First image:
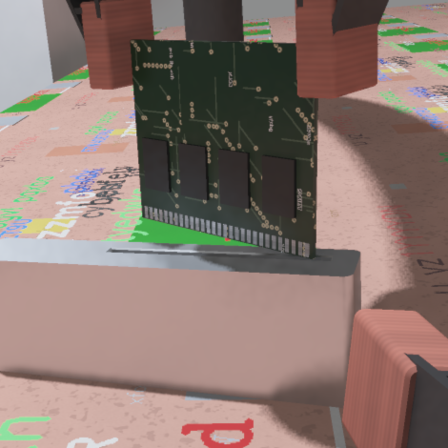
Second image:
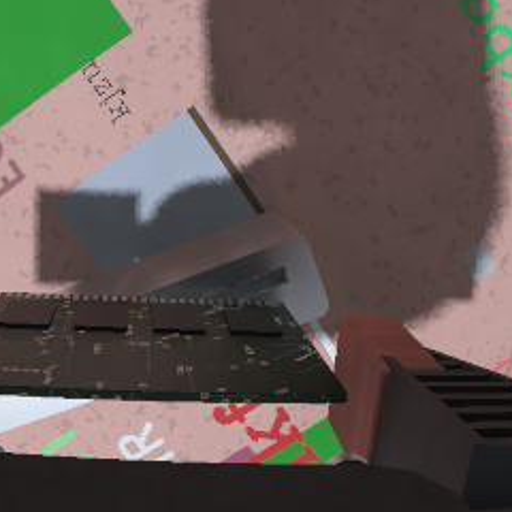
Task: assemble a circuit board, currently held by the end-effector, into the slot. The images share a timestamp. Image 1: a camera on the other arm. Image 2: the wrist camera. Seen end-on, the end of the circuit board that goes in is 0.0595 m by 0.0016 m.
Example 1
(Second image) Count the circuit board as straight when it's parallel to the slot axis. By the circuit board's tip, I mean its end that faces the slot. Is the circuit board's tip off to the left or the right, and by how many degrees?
The left, 2°
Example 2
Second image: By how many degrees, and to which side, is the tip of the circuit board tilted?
2° to the left
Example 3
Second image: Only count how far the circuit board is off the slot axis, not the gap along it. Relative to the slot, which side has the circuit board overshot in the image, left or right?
Left
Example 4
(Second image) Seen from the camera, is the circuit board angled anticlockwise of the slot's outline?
No
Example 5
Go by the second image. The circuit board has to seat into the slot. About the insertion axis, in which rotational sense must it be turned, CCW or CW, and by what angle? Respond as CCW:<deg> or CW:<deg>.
CCW:24
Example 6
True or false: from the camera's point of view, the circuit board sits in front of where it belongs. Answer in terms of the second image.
True
